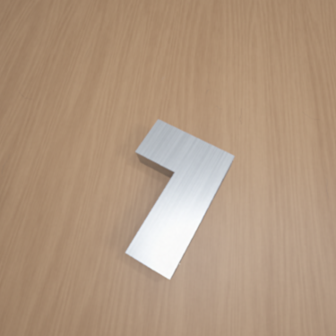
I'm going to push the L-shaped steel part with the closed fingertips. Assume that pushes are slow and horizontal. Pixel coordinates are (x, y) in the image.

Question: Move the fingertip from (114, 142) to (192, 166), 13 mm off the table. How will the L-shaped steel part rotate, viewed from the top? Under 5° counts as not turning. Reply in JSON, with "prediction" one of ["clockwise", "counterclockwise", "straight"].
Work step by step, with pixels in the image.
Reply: In the image, it goes mostly right.
The center of mass is at (179, 189).
The push's line passes above the center of mass.
Pushing right, above the center of mass, turns it clockwise.
Answer: {"prediction": "clockwise"}
